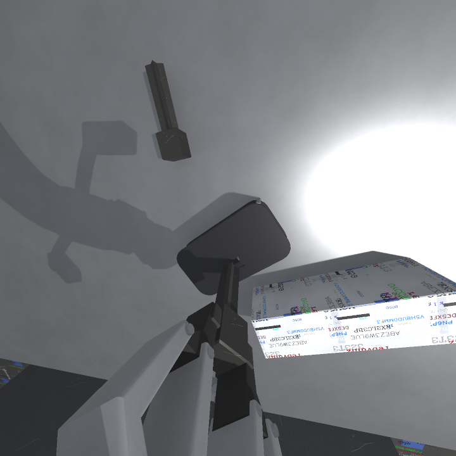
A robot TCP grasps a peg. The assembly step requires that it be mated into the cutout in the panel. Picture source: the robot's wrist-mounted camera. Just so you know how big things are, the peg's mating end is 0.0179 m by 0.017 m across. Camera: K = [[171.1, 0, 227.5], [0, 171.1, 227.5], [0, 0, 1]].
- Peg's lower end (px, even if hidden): [230, 268]
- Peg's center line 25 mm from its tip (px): [228, 285]
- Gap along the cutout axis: 3 mm
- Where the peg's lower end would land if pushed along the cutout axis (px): [231, 266]

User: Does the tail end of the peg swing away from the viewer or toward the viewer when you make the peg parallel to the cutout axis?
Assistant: Toward

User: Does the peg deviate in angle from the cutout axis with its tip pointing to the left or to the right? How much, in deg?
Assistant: 6° left

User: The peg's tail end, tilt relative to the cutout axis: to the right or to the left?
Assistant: Right

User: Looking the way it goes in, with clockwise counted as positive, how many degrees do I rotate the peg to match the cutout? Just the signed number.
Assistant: +7

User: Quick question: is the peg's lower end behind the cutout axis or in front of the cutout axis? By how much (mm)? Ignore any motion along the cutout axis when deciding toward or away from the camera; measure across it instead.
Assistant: 4 mm behind
